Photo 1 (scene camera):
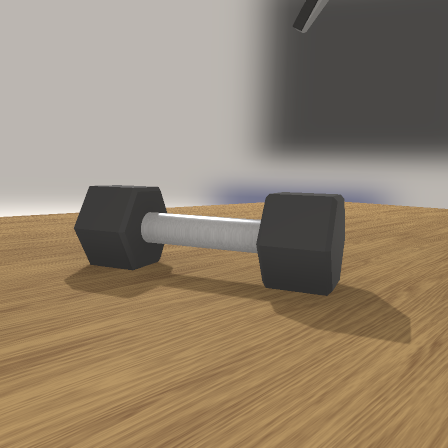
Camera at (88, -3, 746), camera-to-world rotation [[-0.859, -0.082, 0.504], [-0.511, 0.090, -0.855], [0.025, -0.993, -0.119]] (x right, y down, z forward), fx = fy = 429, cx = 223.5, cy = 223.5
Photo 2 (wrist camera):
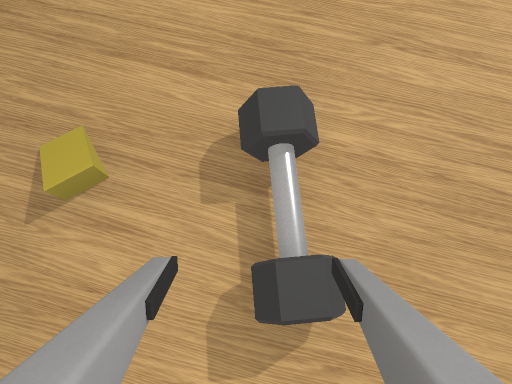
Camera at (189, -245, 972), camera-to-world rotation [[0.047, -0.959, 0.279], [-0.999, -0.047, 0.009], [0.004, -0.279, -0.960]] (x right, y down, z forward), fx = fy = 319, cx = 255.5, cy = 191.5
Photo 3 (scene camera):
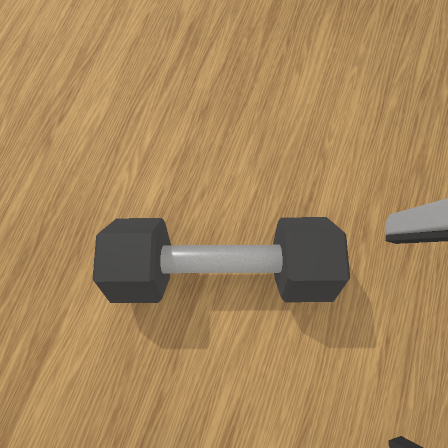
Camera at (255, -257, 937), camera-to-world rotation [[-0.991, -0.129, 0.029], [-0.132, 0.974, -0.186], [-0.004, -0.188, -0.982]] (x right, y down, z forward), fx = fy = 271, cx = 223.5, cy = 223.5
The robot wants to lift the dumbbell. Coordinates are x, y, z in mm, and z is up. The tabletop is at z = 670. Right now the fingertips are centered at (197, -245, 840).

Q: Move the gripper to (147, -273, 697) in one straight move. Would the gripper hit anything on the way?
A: No.

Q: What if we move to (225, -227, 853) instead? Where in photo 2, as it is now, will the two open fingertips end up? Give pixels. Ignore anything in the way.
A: (133, 185) and (291, 187)

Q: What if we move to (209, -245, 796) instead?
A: (198, 247) and (312, 248)

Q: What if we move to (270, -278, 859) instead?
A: (268, 82) and (419, 84)

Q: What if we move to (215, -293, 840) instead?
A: (297, 224) and (445, 226)
